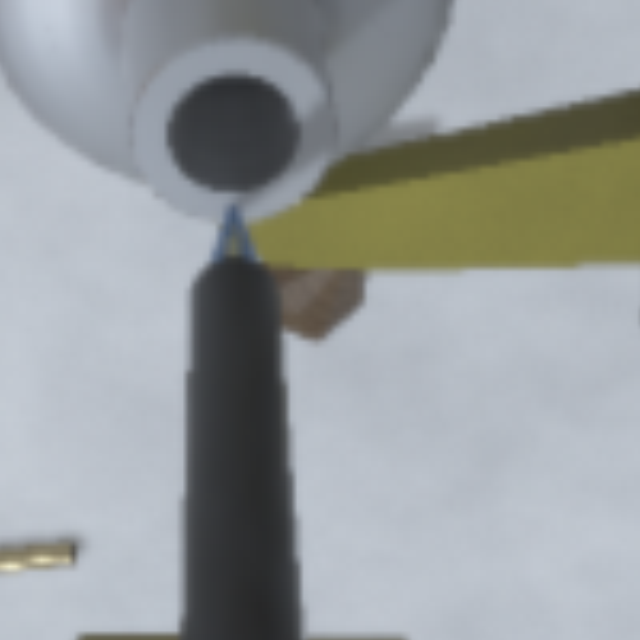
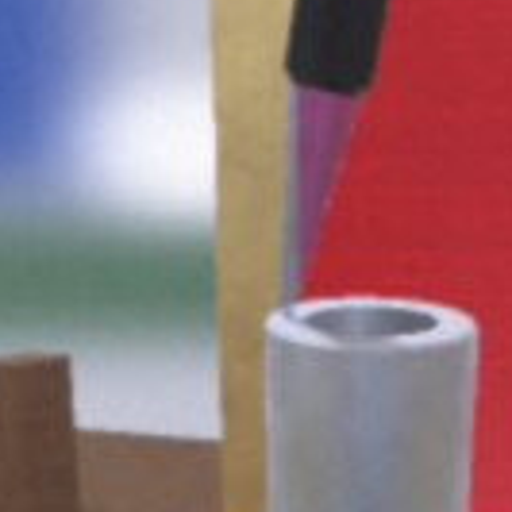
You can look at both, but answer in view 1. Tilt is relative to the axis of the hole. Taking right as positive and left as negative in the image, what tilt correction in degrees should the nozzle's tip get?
-1.6°
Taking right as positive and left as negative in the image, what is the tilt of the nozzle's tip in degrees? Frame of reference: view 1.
1.6°
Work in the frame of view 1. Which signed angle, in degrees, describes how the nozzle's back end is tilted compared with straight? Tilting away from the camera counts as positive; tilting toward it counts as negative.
-10.3°
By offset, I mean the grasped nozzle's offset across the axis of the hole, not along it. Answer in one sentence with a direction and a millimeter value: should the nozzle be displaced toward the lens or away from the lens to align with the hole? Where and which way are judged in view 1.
It should be displaced 7.6 mm toward the lens.
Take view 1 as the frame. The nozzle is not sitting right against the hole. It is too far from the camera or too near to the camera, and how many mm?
Too far from the camera, by 7.6 mm.
